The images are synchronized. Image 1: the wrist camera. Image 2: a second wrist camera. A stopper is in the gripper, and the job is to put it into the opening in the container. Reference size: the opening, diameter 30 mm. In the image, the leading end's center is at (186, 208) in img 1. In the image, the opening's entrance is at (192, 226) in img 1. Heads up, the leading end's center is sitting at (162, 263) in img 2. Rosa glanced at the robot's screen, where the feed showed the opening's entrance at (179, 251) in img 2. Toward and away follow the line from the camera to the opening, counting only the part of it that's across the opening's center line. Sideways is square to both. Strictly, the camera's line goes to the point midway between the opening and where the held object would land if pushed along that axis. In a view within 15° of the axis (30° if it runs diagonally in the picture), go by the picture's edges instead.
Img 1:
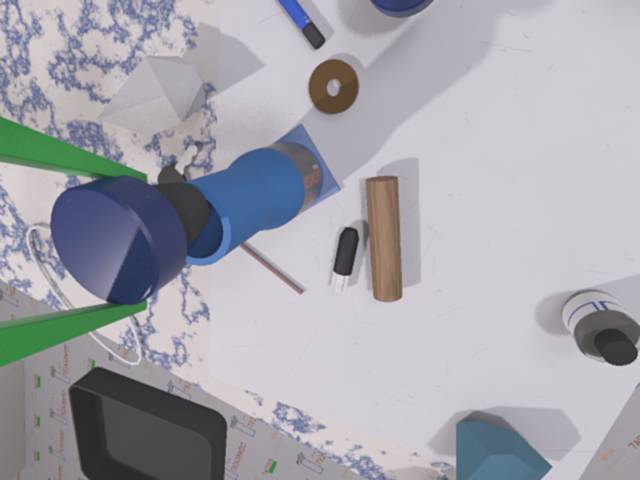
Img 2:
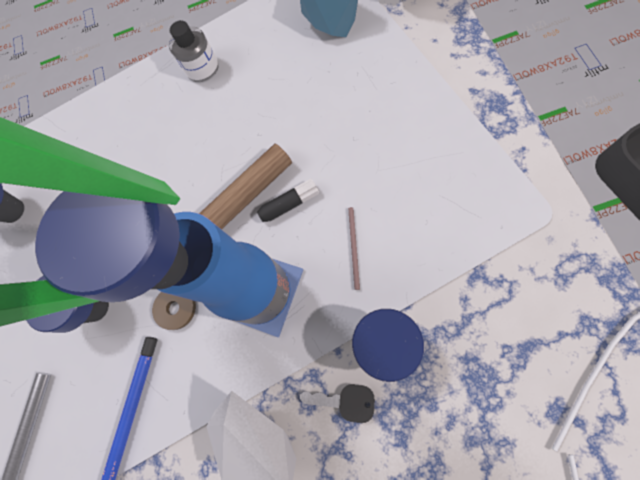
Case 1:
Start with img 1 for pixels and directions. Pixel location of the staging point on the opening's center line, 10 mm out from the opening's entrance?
(177, 233)
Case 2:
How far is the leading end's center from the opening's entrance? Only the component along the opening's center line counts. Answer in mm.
2 mm
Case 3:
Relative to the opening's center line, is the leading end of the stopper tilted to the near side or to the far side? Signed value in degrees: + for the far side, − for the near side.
-1
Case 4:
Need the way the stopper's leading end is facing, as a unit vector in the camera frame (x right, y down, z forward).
[0.30, -0.38, 0.88]
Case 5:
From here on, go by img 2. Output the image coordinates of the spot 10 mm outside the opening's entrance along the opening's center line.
(168, 245)
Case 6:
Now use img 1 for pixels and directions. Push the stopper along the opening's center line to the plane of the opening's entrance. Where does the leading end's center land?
(188, 207)
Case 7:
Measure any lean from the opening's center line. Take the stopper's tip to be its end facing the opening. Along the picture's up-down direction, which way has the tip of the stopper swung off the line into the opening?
Upward
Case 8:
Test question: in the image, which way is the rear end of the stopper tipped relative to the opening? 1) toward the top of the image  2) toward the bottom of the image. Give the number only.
2
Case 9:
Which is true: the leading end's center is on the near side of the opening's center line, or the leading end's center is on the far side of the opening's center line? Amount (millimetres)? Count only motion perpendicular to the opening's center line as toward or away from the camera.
near side, 3 mm
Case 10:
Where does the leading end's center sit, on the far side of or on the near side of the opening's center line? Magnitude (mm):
near side, 3 mm
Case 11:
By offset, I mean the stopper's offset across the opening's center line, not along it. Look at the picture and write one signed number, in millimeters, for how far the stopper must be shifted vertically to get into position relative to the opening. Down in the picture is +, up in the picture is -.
+8 mm
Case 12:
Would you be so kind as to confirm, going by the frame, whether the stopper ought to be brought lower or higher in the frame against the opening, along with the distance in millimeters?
Lower, 8 mm
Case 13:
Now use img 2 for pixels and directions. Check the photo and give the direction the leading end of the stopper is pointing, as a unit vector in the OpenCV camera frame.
[0.09, 0.30, 0.95]
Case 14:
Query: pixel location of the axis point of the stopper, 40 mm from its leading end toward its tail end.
(102, 233)
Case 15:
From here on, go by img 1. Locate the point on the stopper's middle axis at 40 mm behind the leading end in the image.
(110, 245)
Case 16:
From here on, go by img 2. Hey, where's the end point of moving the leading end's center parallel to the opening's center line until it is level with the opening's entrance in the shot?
(165, 264)
